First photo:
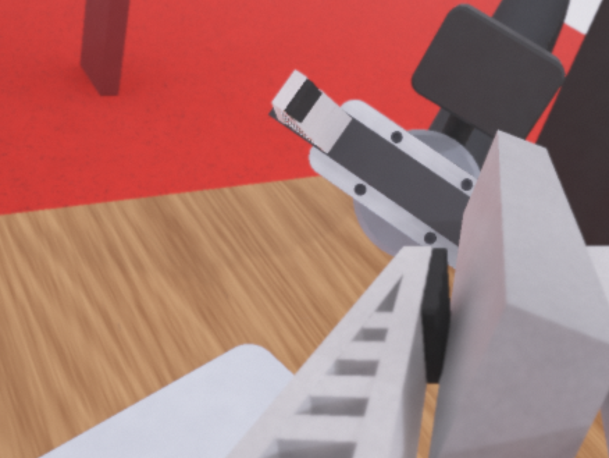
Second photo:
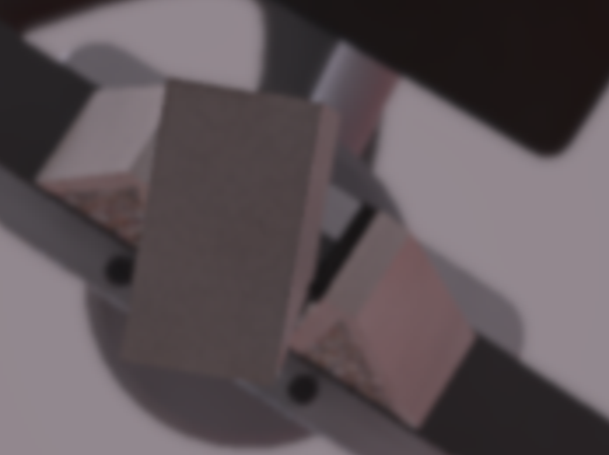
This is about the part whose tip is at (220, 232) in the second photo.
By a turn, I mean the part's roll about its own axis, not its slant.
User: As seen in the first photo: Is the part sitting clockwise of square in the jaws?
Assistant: Yes
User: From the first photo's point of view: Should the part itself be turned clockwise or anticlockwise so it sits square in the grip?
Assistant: Anticlockwise
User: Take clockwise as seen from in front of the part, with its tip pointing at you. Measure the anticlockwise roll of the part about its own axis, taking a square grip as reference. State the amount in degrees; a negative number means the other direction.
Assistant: +23
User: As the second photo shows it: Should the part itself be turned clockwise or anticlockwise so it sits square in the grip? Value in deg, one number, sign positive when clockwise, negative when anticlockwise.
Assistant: +23
